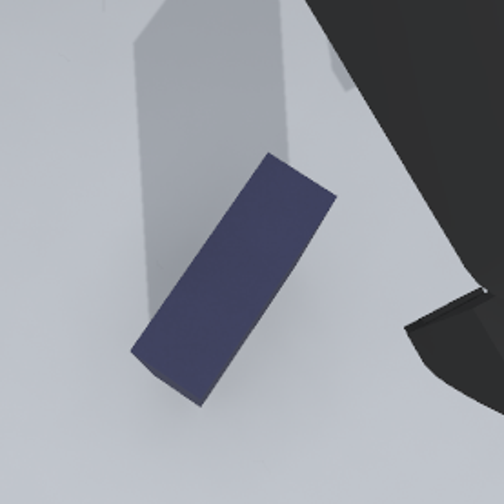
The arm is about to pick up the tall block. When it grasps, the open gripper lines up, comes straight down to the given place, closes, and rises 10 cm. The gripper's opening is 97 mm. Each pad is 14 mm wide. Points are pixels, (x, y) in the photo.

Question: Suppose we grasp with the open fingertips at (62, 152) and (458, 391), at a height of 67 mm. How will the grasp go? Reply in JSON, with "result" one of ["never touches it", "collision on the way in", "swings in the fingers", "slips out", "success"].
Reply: {"result": "success"}
